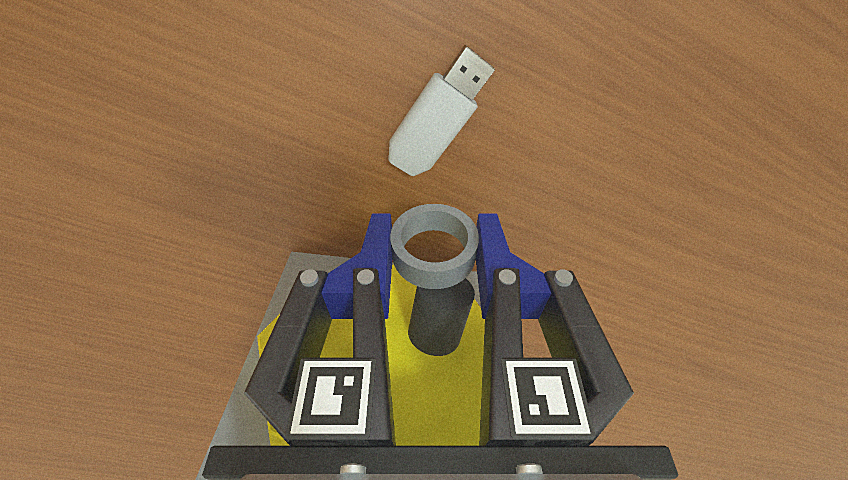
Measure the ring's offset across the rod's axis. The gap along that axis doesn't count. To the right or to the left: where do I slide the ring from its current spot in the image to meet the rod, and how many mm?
To the right, 7 mm
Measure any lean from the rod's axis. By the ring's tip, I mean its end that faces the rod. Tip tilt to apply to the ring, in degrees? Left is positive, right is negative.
+6°
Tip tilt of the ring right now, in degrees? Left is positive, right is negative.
-6°
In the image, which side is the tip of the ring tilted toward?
Right
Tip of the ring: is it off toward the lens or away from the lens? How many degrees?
Away from the lens, 16°
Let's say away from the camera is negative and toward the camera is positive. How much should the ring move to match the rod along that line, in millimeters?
+8 mm
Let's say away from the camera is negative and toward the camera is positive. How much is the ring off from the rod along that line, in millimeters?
-8 mm
